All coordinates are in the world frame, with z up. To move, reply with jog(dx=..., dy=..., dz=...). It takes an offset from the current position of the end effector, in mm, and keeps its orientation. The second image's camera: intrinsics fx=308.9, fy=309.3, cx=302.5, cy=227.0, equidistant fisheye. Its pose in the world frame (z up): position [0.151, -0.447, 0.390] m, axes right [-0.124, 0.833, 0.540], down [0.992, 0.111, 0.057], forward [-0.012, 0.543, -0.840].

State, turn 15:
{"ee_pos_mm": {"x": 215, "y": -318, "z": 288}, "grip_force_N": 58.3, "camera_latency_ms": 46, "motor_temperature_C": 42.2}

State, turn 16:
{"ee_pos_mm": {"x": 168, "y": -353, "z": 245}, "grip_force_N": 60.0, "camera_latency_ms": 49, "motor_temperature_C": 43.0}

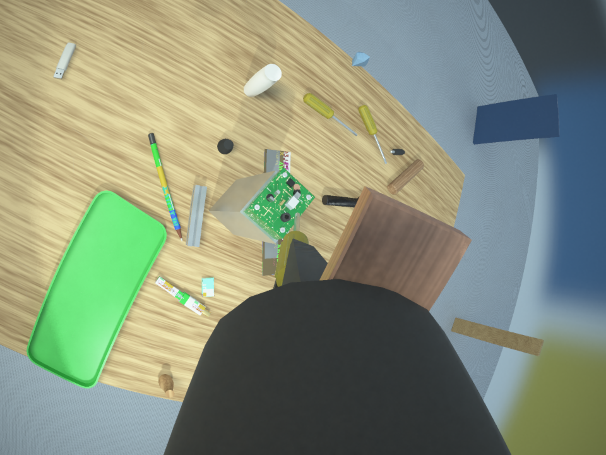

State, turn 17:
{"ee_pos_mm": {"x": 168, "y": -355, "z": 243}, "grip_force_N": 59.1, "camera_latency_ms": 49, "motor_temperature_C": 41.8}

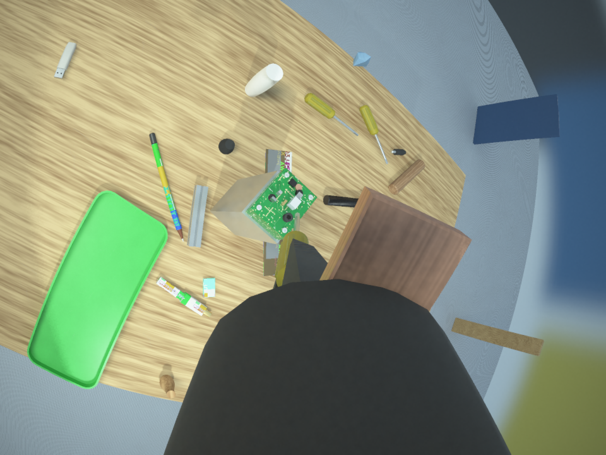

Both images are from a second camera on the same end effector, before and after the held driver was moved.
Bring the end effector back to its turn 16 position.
jog(dx=0, dy=2, dz=2)
